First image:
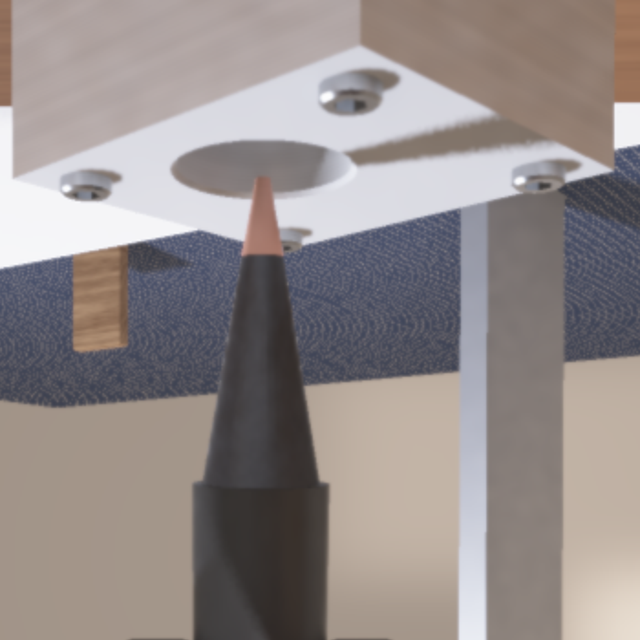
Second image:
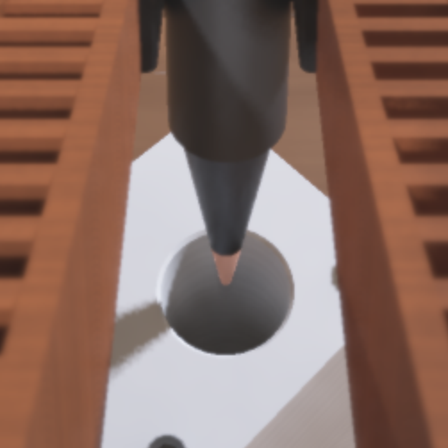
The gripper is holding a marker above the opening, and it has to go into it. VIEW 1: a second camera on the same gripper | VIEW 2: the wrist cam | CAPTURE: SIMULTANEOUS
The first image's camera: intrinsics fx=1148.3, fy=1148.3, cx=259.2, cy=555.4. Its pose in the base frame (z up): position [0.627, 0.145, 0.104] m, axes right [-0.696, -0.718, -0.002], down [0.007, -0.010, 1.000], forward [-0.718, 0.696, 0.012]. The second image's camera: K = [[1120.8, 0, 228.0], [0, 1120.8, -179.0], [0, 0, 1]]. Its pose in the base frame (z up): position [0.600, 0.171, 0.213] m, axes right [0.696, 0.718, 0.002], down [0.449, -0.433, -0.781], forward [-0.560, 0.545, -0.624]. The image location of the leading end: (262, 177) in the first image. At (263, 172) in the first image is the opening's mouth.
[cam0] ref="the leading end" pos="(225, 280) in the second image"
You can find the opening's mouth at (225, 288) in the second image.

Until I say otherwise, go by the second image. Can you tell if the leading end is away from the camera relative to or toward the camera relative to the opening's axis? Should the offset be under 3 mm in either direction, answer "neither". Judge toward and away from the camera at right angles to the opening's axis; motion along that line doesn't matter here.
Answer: neither

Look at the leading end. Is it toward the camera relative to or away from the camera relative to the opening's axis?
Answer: away

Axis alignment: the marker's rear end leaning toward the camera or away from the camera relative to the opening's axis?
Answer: away

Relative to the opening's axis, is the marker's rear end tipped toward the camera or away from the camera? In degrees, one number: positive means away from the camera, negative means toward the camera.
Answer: +7
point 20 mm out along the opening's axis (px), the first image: (263, 366)
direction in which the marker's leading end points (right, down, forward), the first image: [0.01, -0.99, -0.14]
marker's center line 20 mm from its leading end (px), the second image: (226, 181)
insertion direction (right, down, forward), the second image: [0.00, 0.78, 0.62]
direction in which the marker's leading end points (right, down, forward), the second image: [-0.01, 0.85, 0.52]
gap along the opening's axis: 0 mm
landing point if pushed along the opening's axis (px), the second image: (225, 281)
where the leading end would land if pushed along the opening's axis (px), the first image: (262, 175)
